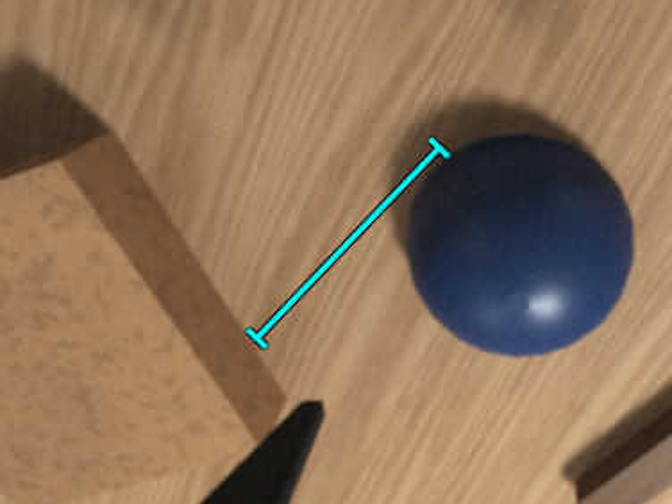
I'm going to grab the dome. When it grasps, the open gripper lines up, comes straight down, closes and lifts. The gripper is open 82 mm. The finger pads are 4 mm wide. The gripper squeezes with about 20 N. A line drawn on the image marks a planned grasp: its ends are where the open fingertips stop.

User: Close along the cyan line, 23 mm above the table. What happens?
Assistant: The fingers miss it, and close on air.
